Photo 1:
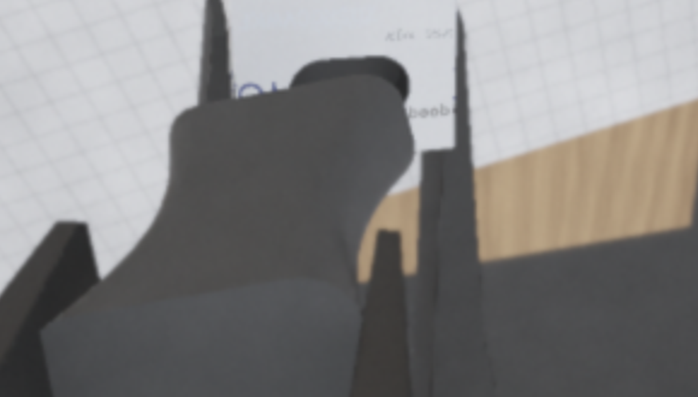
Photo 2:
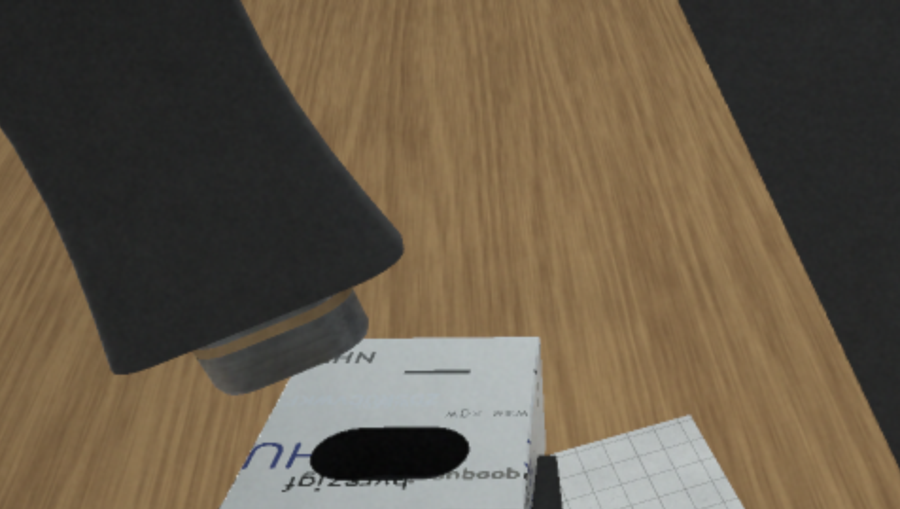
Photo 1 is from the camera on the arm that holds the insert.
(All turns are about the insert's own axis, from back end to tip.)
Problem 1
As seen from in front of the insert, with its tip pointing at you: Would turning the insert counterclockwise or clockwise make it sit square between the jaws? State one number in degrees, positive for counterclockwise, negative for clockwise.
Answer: 13
